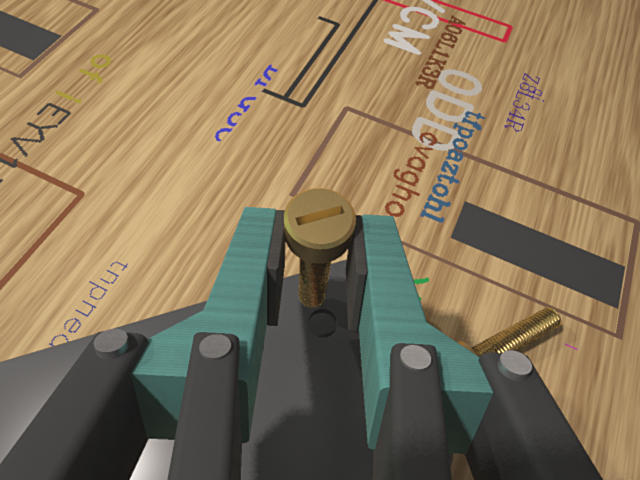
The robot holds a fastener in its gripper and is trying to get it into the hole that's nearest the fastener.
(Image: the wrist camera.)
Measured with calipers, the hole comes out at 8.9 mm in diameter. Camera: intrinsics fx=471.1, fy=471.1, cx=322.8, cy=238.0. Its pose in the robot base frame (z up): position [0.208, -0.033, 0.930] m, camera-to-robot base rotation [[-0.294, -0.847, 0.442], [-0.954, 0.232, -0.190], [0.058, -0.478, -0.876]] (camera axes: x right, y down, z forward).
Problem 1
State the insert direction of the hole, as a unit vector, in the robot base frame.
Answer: [0.00, 0.00, -1.00]

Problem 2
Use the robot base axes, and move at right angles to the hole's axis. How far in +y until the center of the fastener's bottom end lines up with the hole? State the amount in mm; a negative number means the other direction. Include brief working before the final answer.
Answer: Move right ≈ 4.2 mm, along [-0.41, -0.91, 0.00]
Move away from the camera ≈ -5.7 mm, along [0.91, -0.41, 0.00]
y: 4.2 × -0.91 + -5.7 × -0.41 = -1.5 mm
=> -1.5

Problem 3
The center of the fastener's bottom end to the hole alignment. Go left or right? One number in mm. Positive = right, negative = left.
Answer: 4.2

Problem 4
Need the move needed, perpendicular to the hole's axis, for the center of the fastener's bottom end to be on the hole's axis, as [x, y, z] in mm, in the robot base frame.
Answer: [-6.9, -1.5, 0.0]

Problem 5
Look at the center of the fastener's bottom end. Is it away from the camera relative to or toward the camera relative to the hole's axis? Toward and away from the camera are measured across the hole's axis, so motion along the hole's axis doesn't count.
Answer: Away

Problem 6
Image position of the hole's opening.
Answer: [322, 323]

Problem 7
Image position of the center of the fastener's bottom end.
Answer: [311, 295]

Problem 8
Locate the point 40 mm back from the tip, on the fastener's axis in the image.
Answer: [319, 225]

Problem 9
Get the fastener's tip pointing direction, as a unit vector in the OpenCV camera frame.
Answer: [-0.06, 0.49, 0.87]

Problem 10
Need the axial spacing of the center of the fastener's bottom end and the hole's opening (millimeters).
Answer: 6.3 mm

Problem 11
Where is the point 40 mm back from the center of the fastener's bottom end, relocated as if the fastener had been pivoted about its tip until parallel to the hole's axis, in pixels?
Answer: [318, 226]
